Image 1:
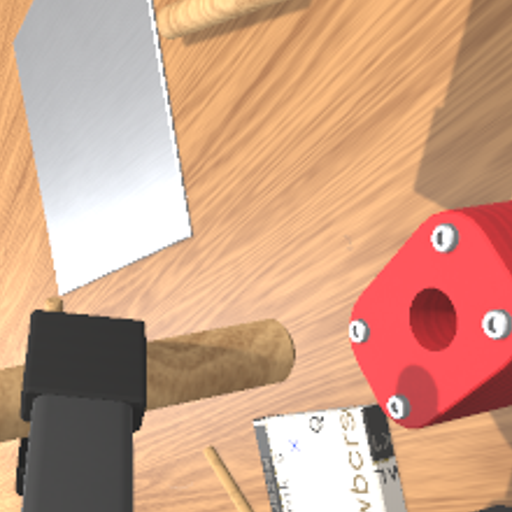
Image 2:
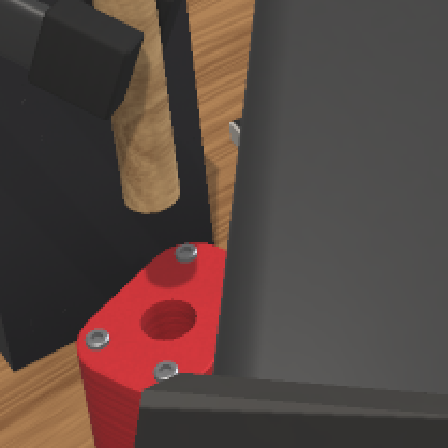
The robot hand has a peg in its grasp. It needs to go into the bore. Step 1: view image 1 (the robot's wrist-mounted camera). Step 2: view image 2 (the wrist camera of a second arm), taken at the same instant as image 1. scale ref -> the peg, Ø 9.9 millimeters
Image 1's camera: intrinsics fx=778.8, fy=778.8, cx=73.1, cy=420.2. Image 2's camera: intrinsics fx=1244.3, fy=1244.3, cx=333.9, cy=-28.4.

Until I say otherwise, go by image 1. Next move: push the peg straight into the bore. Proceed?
Yes. It's lined up and straight, so push it straight in.
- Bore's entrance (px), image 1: [432, 319]
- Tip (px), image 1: [280, 349]
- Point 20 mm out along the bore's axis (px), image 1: [329, 340]
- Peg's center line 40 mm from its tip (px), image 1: [32, 399]
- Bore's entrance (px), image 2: [168, 319]
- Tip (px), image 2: [152, 199]
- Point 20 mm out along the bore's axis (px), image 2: [157, 237]
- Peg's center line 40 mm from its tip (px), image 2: [125, 5]
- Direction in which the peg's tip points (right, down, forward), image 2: [0.04, 0.88, 0.48]
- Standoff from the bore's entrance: 28.7 mm
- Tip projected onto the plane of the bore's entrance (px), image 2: [169, 319]
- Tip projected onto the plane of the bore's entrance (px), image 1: [431, 319]
